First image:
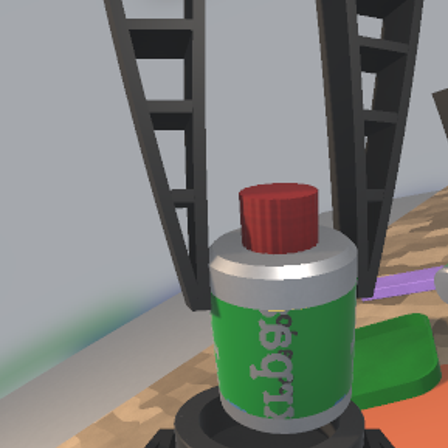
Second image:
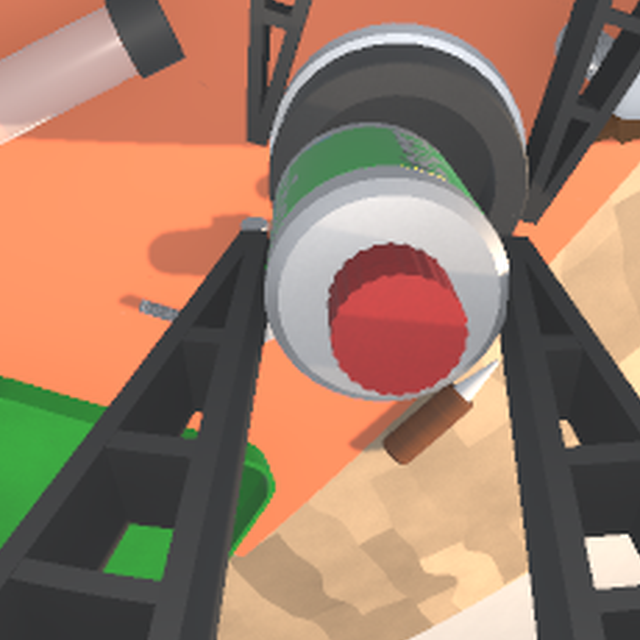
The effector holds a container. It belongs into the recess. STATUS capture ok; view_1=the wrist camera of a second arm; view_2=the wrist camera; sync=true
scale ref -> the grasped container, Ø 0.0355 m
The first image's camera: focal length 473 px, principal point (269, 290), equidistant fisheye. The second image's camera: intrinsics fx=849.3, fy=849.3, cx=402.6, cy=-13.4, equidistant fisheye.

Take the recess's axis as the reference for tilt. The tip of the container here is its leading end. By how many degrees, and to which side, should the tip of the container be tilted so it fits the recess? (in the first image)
2° to the left
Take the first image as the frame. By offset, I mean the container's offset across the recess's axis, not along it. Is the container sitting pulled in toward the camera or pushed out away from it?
Pushed out away from the camera, 5.3 mm.
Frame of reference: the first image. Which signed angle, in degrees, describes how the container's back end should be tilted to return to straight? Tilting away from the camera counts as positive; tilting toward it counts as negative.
+11°
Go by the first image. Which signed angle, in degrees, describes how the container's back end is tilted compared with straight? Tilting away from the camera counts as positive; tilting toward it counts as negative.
-11°
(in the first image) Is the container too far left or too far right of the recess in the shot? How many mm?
Right, 4.4 mm
